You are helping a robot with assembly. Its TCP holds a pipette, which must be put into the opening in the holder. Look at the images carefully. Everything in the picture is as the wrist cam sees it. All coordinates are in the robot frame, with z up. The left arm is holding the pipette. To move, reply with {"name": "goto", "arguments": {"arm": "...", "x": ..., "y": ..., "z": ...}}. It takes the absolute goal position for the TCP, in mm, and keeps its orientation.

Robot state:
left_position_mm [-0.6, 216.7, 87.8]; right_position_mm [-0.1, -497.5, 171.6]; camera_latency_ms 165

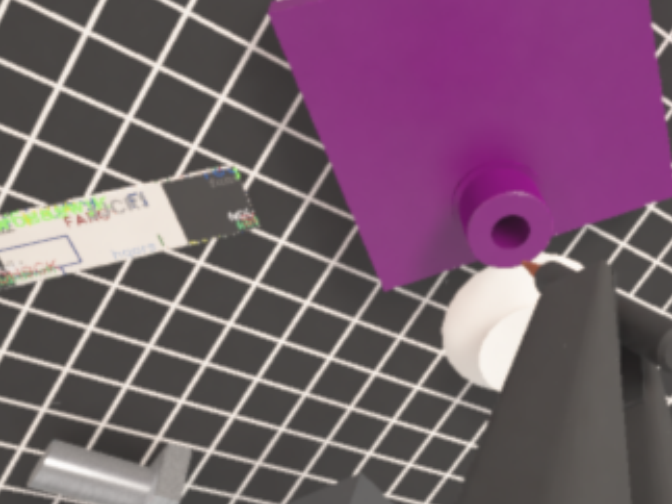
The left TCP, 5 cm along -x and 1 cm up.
{"name": "goto", "arguments": {"arm": "left", "x": -50.6, "y": 216.7, "z": 97.8}}
